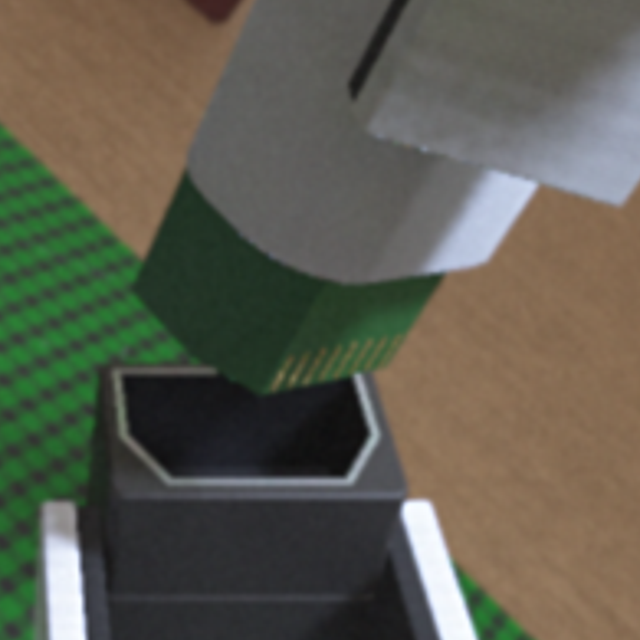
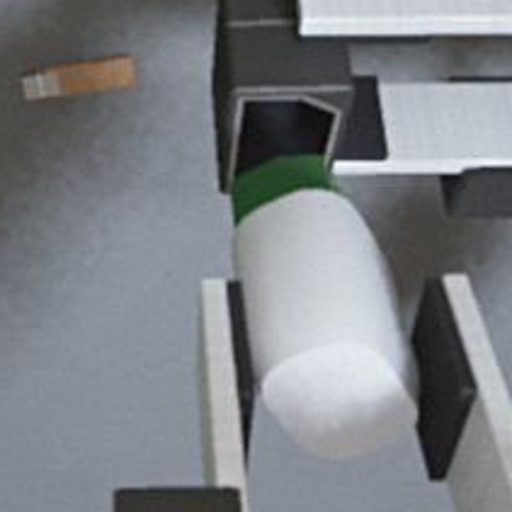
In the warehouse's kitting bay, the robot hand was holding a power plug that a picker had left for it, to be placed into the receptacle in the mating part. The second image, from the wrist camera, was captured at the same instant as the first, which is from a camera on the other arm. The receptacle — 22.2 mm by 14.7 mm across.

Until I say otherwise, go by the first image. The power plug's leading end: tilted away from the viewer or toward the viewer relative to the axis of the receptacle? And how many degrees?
toward, 5°
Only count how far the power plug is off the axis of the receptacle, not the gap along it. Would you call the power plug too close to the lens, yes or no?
Yes
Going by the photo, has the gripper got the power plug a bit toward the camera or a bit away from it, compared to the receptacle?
A bit toward the camera, 1.8 mm.
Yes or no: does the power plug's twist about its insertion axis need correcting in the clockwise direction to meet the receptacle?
Yes
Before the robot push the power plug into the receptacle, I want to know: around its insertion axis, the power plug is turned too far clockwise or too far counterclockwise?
Too far counterclockwise
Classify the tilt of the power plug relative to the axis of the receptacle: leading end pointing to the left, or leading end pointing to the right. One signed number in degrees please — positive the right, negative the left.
-15
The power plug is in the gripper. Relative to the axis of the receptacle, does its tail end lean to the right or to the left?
right
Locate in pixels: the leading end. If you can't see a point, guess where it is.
[272, 329]
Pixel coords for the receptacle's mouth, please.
[247, 424]
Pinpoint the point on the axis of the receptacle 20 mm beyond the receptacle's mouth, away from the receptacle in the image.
[286, 232]
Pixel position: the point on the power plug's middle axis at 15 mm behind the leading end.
[359, 172]
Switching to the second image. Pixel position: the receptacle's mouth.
[282, 146]
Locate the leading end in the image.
[301, 208]
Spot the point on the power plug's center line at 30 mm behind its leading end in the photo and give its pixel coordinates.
[329, 351]
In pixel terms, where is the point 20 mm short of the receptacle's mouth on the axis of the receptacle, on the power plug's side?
[294, 252]
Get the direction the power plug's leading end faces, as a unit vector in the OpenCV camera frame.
[-0.01, -0.73, 0.69]
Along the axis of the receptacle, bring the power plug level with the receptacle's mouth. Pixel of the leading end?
[294, 146]
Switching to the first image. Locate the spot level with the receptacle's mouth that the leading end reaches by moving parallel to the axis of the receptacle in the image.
[249, 437]
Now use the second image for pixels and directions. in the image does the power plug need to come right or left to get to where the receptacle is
left
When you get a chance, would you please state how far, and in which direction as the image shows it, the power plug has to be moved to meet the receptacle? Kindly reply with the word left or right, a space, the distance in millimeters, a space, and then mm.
left 1.8 mm
